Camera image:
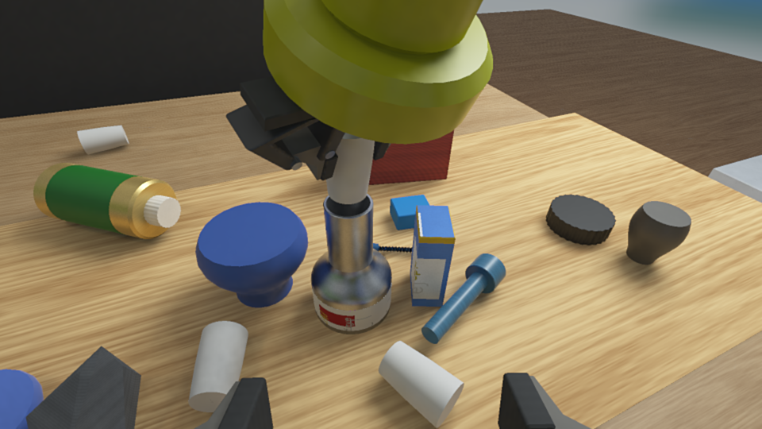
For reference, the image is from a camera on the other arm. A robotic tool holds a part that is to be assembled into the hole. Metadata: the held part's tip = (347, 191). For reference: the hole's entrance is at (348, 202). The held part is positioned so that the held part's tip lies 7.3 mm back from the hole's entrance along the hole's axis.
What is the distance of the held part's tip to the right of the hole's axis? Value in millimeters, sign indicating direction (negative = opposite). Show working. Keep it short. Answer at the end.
Tip at (347, 191), hole at (348, 202)
Gap along the axis ≈ 7.3 mm
Pushed straight in, it lands at (348, 202)
Its miss has a component of 0.1 px to the left
Scale that way ≈ 1.87 px/mm
Offset = 0.1 / 1.87 = 0.1 mm
=> -0.1
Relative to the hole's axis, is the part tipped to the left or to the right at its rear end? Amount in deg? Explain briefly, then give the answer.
Tip at (347, 191)
30 mm back along its center line: (348, 141)
If it were straight, that would be at (345, 139)
The difference has a component of 3.1 px to the right
At about 2.12 px/mm, that's 3.1 / 2.12 = 1.5 mm
Its rear end leans asin(1.5 / 30) = 3° that way, so its tip points to the left
=> 3° right
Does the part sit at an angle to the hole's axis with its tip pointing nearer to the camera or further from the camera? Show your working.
Tip at (347, 191)
30 mm back along its center line: (348, 141)
If it were straight, that would be at (345, 139)
The difference has a component of 2.5 px nearer to the camera
At about 0.98 px/mm, that's 2.5 / 0.98 = 2.6 mm
Its rear end leans asin(2.6 / 30) = 5° that way, so its tip points further from the camera
=> Further
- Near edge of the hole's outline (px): (348, 216)
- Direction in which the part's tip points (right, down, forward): [-0.07, 0.73, 0.68]
